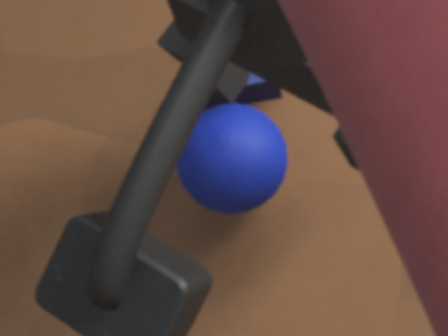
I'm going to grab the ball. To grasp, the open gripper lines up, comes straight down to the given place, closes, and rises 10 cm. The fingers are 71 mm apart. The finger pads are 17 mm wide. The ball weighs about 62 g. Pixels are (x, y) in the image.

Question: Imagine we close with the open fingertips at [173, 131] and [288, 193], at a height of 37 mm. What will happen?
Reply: It's held firmly, and lifts cleanly.
